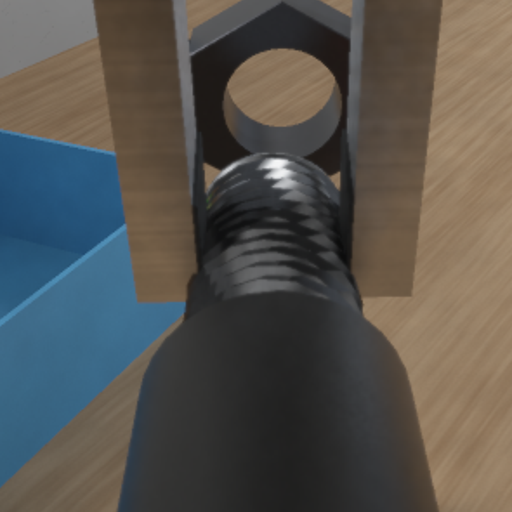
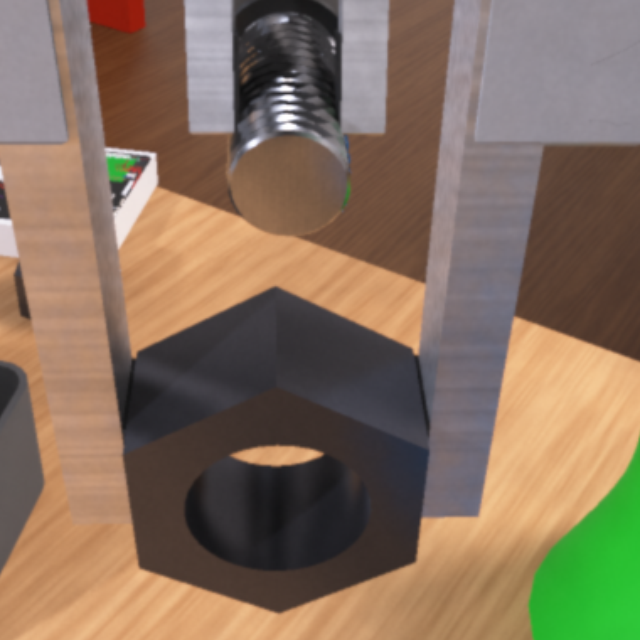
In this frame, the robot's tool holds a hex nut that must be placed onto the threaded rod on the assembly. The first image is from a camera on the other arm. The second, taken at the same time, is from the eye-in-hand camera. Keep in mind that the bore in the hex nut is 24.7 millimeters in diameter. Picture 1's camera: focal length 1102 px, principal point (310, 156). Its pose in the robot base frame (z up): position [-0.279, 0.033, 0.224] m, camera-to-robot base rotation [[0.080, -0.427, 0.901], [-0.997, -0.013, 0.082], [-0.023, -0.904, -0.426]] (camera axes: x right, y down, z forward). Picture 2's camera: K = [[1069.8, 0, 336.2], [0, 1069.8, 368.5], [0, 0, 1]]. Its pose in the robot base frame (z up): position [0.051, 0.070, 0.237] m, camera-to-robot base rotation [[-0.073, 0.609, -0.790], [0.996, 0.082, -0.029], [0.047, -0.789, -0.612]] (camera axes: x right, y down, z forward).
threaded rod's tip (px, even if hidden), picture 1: (272, 218)
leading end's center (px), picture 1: (282, 105)
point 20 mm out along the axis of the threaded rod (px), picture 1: (271, 171)
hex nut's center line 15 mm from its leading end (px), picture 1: (281, 82)
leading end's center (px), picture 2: (276, 406)
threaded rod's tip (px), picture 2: (289, 187)
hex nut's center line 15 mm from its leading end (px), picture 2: (277, 482)
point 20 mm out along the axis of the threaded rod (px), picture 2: (290, 250)
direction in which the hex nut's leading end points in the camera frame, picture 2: [-0.05, -0.65, 0.75]
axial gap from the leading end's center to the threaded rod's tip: 58.2 mm
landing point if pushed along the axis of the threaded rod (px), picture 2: (275, 190)
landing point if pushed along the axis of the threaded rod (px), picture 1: (288, 222)
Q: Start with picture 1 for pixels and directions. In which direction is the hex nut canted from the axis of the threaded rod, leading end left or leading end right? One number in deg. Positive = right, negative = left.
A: 0
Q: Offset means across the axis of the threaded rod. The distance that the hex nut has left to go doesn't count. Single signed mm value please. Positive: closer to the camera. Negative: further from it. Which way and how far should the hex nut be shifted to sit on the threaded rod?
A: 0.8
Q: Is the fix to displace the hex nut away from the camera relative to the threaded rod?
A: No
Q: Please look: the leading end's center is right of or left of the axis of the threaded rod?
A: right
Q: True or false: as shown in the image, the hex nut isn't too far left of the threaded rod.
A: True
